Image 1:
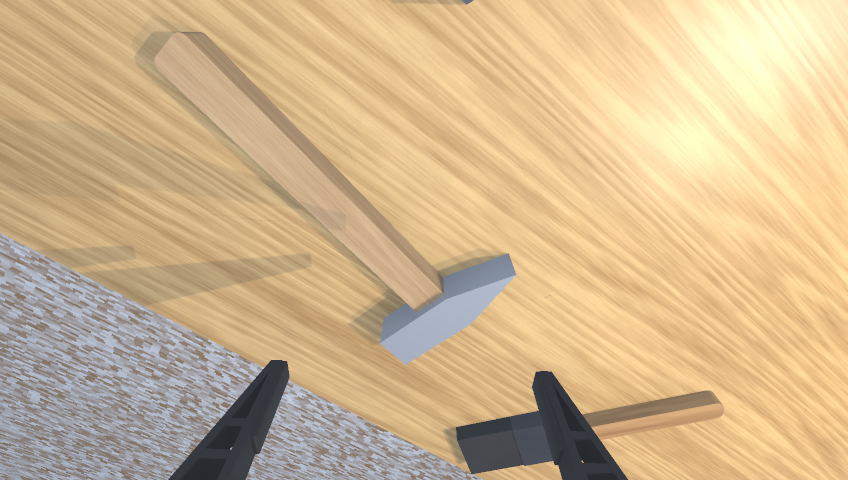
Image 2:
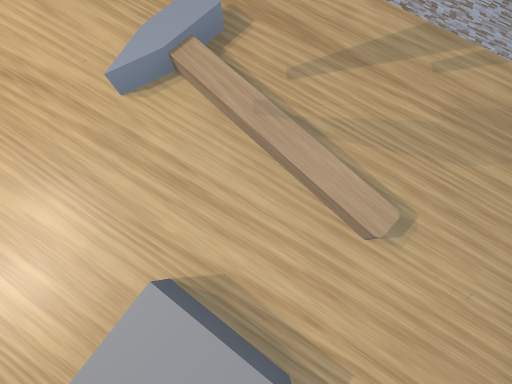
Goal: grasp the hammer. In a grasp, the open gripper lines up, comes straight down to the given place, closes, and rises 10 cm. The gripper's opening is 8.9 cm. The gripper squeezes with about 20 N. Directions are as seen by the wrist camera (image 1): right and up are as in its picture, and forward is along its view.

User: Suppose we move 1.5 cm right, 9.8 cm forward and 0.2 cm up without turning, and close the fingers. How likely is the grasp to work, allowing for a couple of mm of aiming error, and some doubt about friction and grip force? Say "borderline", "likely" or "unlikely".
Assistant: borderline

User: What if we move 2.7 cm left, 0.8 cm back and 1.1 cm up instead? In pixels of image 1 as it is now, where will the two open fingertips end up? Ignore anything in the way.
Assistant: [201, 345] and [460, 356]

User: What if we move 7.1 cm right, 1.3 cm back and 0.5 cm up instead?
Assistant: [491, 367] and [759, 378]
